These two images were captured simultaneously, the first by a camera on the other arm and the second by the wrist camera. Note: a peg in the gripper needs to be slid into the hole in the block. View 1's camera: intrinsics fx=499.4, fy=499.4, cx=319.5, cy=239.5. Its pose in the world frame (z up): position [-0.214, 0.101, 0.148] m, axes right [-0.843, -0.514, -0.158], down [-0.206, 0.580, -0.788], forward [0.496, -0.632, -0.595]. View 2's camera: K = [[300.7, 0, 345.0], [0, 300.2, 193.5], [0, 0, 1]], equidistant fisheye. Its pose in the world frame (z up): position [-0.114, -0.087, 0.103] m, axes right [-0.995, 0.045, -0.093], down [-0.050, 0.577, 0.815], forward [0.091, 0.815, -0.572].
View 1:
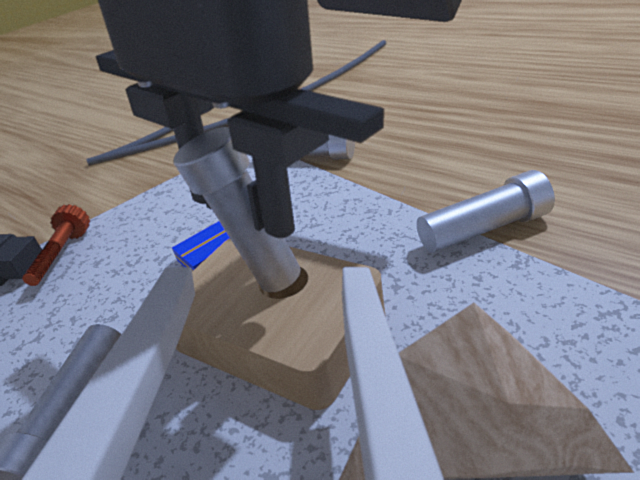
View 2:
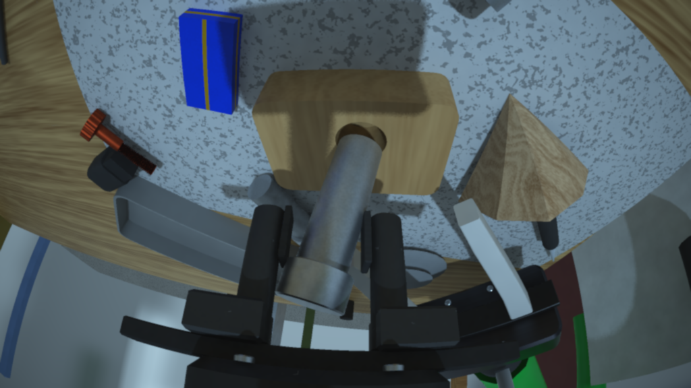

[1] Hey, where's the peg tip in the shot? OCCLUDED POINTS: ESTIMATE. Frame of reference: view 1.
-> (280, 276)
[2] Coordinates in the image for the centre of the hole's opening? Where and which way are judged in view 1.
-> (283, 281)
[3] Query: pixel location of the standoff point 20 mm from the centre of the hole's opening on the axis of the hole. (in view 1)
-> (272, 240)
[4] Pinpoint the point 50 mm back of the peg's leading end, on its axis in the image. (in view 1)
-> (217, 169)
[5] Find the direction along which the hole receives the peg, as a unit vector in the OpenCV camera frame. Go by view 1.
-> [0.16, 0.79, 0.59]
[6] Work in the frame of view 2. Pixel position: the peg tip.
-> (360, 149)
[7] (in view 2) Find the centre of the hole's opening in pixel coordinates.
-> (360, 141)
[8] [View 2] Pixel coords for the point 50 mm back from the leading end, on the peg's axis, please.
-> (318, 276)
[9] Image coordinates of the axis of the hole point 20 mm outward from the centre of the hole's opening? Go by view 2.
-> (357, 182)
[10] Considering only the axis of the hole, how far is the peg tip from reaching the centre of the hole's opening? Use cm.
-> 0.3 cm
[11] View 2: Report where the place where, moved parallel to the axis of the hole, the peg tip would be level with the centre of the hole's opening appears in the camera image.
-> (360, 143)
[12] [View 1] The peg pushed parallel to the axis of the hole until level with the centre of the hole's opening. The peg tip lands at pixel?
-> (281, 282)
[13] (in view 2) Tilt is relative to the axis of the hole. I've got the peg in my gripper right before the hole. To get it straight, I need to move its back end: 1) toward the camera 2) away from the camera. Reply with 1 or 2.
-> 1
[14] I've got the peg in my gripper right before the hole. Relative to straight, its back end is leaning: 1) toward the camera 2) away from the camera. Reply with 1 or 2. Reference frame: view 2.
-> 2
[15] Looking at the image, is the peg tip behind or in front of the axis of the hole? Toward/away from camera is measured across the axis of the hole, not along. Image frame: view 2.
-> behind
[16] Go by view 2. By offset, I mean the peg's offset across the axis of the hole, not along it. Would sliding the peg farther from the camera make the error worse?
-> Yes
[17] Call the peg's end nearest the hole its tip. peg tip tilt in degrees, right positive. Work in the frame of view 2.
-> 11
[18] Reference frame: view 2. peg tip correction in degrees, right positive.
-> -11
